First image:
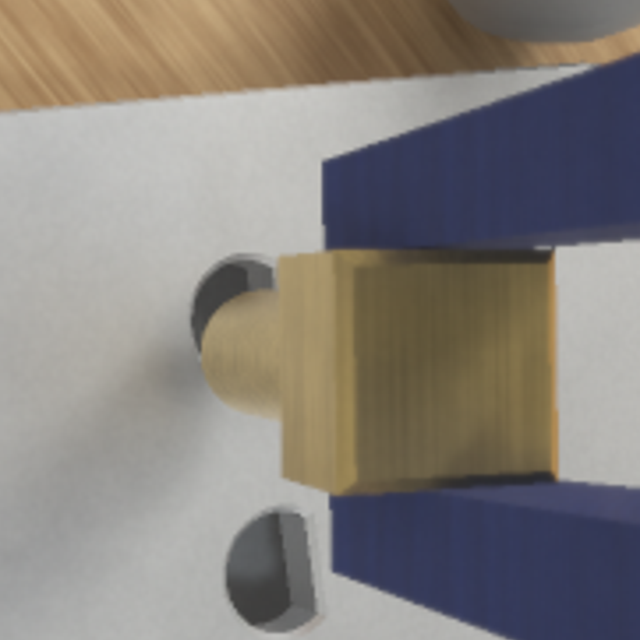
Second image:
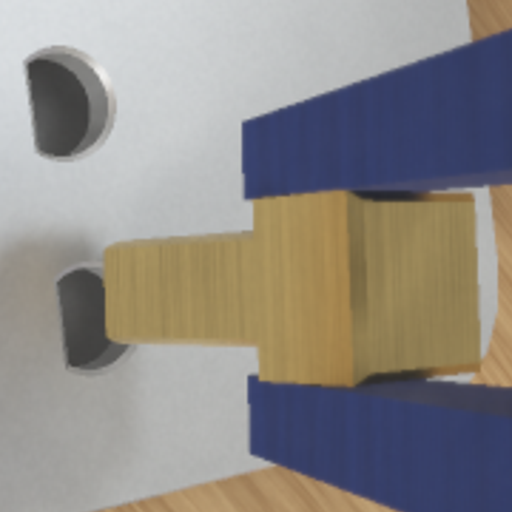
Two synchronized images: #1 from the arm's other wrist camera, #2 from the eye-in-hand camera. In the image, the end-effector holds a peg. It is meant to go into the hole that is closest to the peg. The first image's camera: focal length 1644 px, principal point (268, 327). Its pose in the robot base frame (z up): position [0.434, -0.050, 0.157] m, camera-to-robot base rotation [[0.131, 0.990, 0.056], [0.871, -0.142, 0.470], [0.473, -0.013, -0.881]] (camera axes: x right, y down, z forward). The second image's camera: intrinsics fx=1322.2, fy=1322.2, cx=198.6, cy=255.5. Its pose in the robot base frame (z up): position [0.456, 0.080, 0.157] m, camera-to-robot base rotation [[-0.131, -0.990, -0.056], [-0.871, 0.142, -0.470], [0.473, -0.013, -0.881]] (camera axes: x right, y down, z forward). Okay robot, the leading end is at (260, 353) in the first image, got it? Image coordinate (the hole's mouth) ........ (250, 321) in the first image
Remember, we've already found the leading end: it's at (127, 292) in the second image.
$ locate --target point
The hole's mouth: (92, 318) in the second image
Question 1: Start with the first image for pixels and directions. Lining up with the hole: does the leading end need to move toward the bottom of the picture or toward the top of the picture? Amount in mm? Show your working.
Leading end at (260, 353), hole at (250, 321)
Gap along the axis ≈ 5.4 mm
Pushed straight in, it lands at (233, 353)
Its miss has a component of 31.7 px toward the bottom of the picture
Scale that way ≈ 10.58 px/mm
Offset = 31.7 / 10.58 = 3.0 mm
Answer: up, 3.0 mm
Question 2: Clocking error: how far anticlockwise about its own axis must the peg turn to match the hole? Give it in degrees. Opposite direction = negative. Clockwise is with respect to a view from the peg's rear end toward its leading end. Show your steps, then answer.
Across its leading end, its midline runs from (259, 290) to (261, 415)
Matched to the hole, that would run from (252, 291) to (268, 414)
So it's rolled about 7° clockwise
Answer: 7
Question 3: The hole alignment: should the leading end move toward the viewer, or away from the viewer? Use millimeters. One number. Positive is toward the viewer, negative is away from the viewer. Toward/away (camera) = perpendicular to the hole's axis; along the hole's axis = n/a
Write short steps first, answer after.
The first image: leading end at (260, 353), hole at (250, 321)
The second image: leading end at (127, 292), hole at (92, 318)
Let g be the gap along the axis, d the offset away from the first image's camera, and s the offset downward in the first image
s ≈ 3.0 mm
In the first image it looks 0.8 mm out along the axis: 0.46 g + 0.89 d - 0.02 s = 0.8
In the second image it looks 3.6 mm out along the axis: 0.4 g - 0.91 d - 0.09 s = 3.6
Solving: g = 5.5 mm, d = -1.9 mm
Answer: -1.9
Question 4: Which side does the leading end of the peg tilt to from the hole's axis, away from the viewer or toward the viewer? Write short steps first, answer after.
If it were straight, the peg would be seen about 28° from end-on
It's seen about 17° from end-on
Its rear end leans 28 - 17 = 11° toward the viewer, so its leading end points away from the viewer
Answer: away
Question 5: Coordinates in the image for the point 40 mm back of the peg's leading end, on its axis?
(436, 368)
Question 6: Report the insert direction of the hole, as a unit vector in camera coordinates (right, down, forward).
[-0.47, 0.01, 0.88]
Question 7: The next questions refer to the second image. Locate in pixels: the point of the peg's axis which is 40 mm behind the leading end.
(398, 285)
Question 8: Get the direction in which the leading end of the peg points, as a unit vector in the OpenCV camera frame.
[-0.63, 0.04, 0.78]
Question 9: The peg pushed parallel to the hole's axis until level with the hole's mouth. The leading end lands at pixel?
(107, 291)
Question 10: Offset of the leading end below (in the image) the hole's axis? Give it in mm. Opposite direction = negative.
-3.1
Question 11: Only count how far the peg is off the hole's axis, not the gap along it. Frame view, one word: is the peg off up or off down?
up
